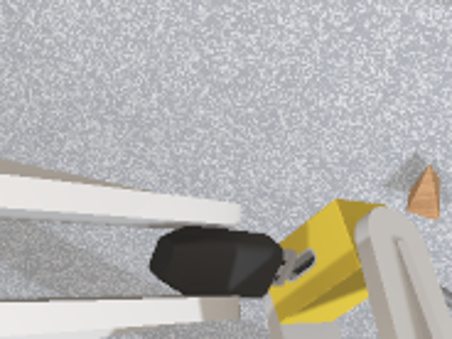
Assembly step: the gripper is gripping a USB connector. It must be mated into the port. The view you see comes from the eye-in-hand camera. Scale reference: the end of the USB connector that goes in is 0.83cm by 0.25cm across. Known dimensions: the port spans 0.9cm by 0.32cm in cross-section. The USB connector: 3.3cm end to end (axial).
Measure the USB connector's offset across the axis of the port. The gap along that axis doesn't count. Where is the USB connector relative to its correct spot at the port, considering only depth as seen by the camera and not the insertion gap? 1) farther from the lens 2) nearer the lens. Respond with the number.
1
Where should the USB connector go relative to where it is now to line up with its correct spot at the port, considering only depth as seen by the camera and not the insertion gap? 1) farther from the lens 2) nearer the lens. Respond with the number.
2
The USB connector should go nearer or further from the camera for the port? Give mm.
Nearer, 1.6 mm.
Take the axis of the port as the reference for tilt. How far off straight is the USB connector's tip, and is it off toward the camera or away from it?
4°, away from the camera
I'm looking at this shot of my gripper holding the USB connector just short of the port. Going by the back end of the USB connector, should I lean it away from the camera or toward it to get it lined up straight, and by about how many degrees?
Away from the camera, 4°
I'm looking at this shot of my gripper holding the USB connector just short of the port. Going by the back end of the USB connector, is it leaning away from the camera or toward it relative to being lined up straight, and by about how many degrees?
Toward the camera, 4°
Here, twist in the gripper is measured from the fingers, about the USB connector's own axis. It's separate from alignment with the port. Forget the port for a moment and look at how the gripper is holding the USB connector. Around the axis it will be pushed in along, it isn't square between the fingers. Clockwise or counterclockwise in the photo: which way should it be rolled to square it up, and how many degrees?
counterclockwise, 31 degrees
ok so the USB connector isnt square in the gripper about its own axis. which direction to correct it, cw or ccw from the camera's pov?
ccw
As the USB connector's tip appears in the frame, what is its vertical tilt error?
Tip tilted down
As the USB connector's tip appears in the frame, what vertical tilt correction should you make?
Tip tilted up
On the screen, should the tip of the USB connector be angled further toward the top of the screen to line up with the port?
Yes
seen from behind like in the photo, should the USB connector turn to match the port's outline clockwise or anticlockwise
clockwise
